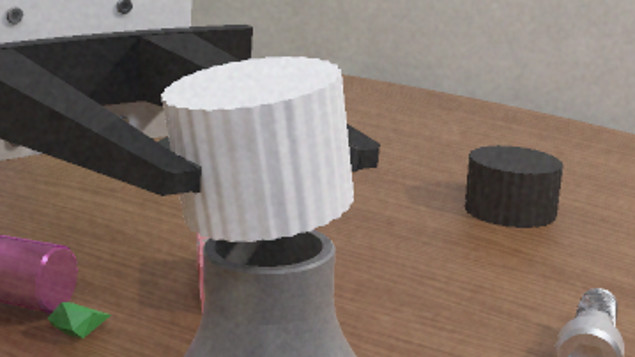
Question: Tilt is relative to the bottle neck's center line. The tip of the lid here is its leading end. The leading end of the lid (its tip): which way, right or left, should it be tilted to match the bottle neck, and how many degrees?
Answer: Left, 7°
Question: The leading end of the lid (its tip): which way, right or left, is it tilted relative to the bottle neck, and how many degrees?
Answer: Right, 7°
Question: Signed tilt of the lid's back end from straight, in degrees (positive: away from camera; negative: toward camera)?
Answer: -3°
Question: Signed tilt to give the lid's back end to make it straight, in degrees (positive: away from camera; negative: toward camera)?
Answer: +3°
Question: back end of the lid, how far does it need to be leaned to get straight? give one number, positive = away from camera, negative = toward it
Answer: +3°
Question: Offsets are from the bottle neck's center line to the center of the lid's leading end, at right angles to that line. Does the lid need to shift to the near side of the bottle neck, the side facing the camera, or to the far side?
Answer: far
